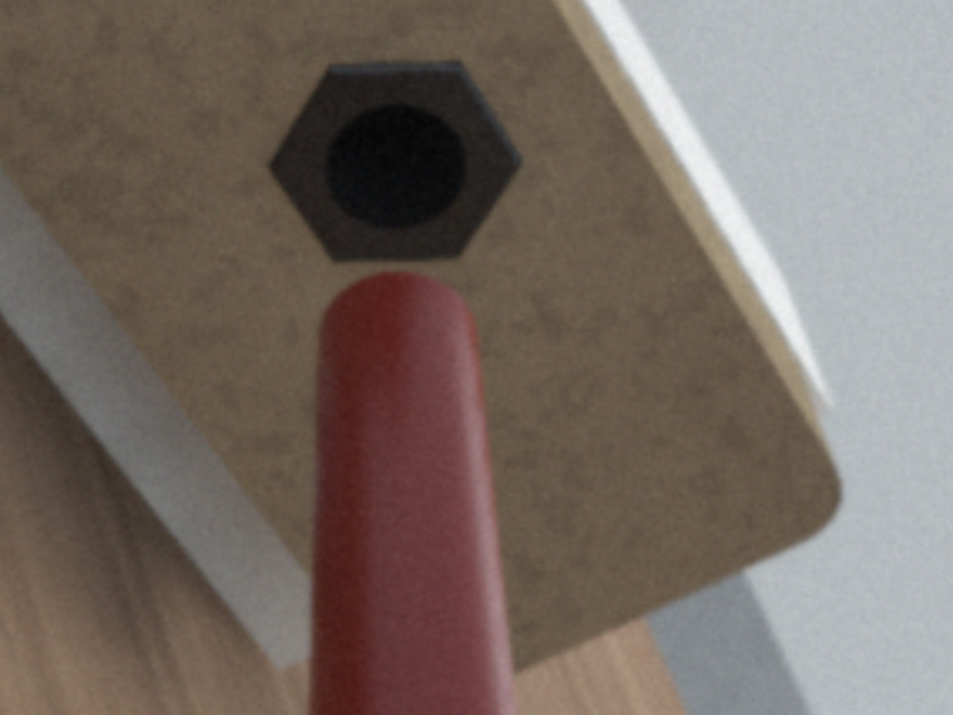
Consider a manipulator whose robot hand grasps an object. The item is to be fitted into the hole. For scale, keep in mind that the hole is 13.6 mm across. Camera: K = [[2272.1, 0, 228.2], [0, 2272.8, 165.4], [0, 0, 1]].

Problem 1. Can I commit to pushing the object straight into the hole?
No. Tilt the object's tail end 2° to the far side, pivoting on its leading end. Shift the object 1.3 mm right and 1.1 mm to the far side. Then slide it straight in.
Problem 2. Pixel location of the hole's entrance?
[395, 167]
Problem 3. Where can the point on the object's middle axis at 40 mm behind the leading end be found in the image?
[409, 643]
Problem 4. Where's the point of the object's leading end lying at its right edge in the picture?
[477, 335]
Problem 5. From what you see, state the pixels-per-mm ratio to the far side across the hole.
9.3
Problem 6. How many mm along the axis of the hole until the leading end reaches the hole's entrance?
32.5 mm
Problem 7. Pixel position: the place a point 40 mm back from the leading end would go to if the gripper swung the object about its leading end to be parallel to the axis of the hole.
[424, 662]
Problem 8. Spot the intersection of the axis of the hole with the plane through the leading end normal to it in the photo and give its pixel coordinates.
[413, 351]
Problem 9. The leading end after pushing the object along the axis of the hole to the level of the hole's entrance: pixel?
[381, 158]
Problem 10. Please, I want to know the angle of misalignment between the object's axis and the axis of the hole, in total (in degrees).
3°
